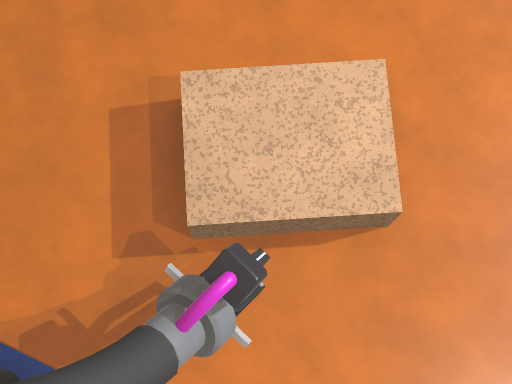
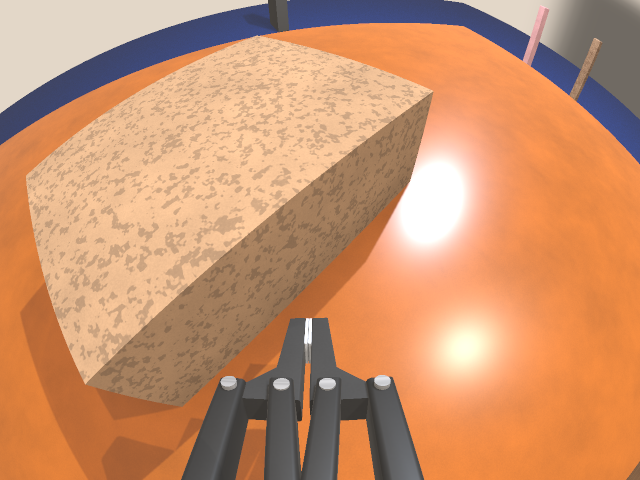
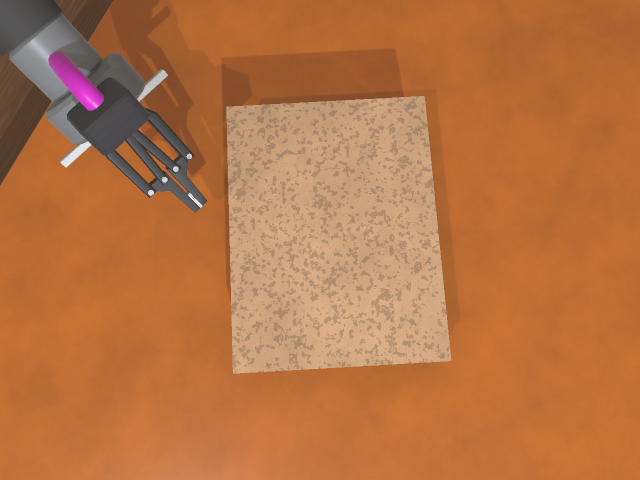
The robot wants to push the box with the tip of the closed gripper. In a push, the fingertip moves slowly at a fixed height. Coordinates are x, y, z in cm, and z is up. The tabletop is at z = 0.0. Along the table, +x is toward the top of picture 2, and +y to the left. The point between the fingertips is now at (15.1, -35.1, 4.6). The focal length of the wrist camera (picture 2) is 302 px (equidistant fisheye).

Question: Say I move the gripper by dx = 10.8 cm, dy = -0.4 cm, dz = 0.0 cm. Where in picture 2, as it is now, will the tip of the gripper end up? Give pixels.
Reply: (320, 147)

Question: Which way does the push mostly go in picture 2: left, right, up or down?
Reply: up

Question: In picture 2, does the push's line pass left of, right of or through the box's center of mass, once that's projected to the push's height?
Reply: Right of it

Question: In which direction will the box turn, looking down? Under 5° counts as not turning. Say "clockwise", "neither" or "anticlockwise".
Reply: anticlockwise

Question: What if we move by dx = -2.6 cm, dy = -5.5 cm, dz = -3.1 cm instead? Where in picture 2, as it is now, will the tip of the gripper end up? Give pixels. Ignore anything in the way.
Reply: (427, 392)

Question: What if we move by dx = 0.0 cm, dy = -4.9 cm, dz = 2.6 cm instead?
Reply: (453, 299)

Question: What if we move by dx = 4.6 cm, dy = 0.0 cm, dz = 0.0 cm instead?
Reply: (311, 231)

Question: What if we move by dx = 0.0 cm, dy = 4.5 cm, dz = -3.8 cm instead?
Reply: (228, 346)
